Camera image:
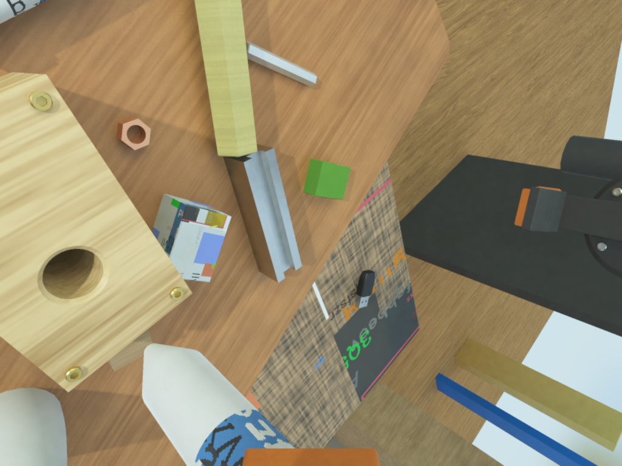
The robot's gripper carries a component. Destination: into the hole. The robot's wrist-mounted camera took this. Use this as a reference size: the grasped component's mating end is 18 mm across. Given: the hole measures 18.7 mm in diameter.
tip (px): (151, 350)
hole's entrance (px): (75, 275)
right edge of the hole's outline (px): (104, 267)
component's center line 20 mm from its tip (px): (182, 388)
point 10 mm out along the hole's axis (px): (83, 286)
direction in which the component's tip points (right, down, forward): [-0.68, -0.29, 0.68]

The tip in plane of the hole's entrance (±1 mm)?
no
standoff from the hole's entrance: 42 mm
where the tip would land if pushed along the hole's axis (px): (105, 294)
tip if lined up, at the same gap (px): (118, 331)

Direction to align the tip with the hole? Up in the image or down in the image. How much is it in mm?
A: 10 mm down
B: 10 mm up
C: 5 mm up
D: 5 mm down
B

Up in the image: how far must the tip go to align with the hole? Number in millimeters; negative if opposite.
10

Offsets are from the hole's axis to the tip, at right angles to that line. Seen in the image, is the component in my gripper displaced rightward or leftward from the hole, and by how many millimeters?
Rightward, 8 mm

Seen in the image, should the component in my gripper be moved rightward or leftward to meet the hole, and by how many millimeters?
Leftward, 8 mm
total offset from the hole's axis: 13 mm
